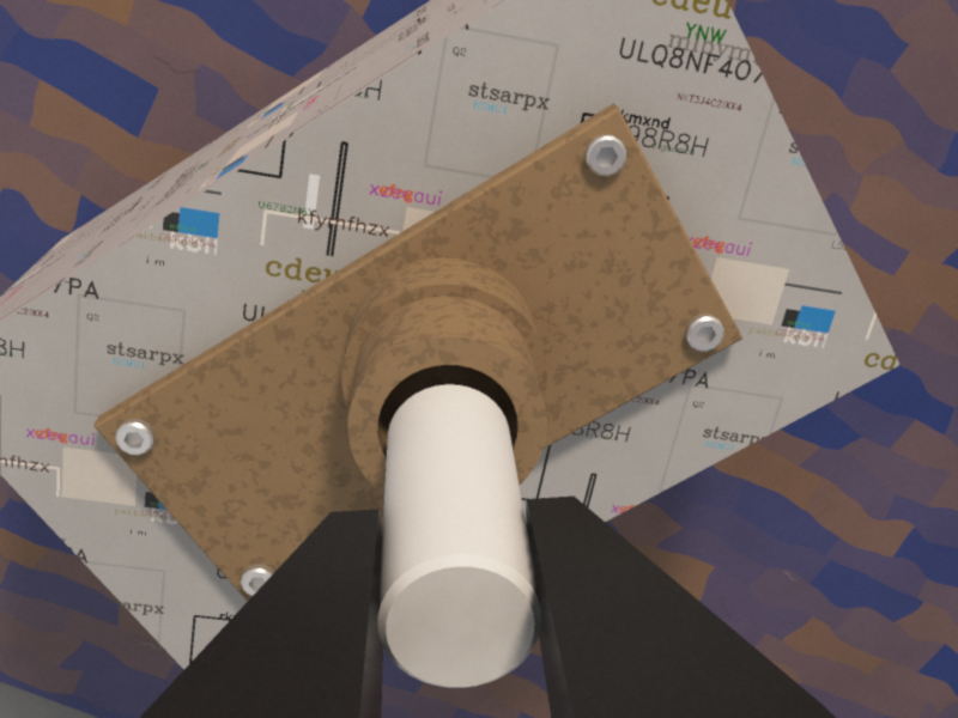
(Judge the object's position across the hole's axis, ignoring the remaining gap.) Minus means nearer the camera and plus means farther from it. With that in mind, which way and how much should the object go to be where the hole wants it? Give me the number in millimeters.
-1 mm
